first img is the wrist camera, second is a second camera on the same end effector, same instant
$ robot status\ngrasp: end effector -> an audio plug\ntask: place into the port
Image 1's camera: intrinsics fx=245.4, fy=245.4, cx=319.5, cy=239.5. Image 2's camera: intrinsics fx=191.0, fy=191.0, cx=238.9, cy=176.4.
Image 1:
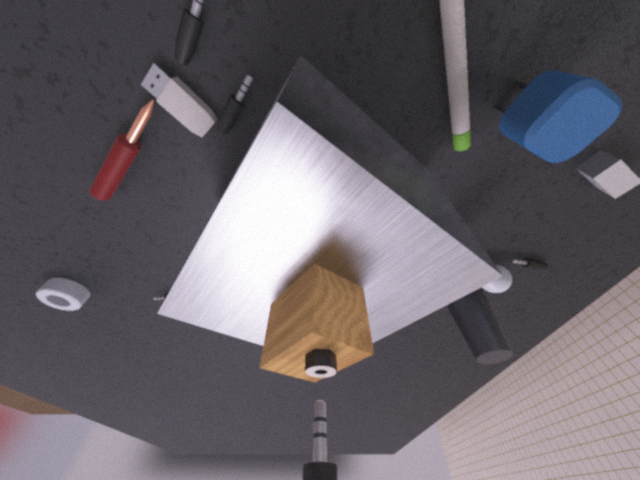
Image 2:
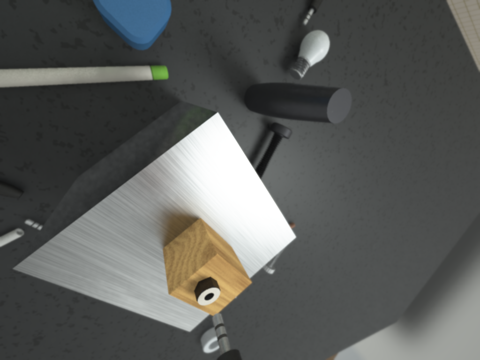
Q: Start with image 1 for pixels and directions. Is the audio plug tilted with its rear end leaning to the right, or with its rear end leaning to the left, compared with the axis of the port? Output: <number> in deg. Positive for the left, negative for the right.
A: 0

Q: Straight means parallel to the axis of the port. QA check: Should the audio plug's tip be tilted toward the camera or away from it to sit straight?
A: The tip should be tilted 4° toward the camera.

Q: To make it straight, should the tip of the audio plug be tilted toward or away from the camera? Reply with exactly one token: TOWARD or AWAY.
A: TOWARD

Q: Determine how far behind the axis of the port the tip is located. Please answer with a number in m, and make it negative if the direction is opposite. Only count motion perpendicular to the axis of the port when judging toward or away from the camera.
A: +0.0007
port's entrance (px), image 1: (321, 371)
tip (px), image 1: (320, 401)
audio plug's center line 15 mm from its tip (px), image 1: (320, 471)
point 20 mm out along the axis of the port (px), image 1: (321, 456)
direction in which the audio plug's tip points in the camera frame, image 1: [0.00, -0.61, 0.79]
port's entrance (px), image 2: (209, 296)
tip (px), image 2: (216, 315)
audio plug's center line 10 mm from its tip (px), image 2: (223, 344)
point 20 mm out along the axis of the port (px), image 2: (226, 350)
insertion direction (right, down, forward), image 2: [-0.42, -0.38, 0.82]
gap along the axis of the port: 0.0079 m
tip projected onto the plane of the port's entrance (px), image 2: (210, 296)
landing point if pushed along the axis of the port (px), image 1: (320, 372)
